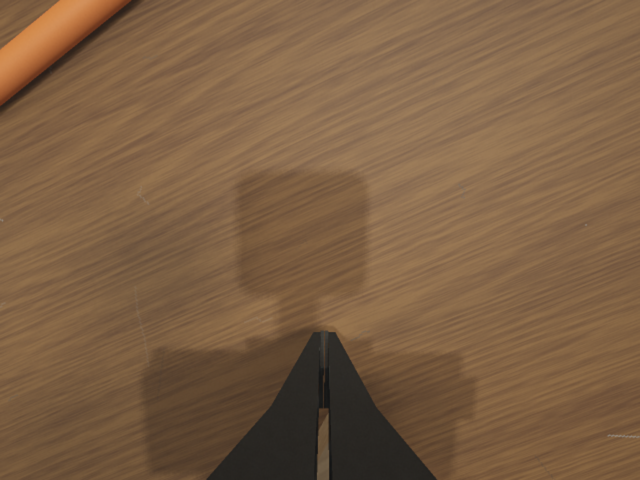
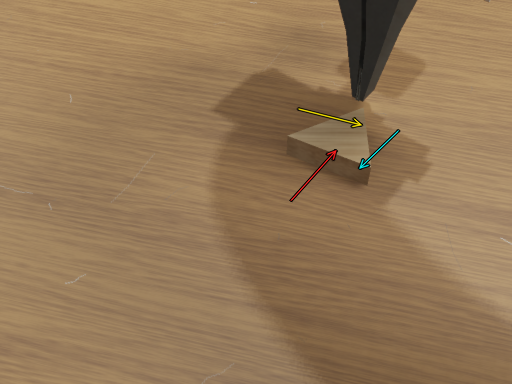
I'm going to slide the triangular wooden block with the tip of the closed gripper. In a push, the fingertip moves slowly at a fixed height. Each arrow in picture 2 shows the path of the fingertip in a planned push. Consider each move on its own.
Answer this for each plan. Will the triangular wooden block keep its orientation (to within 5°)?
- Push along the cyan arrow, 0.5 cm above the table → No
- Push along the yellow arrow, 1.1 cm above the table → No
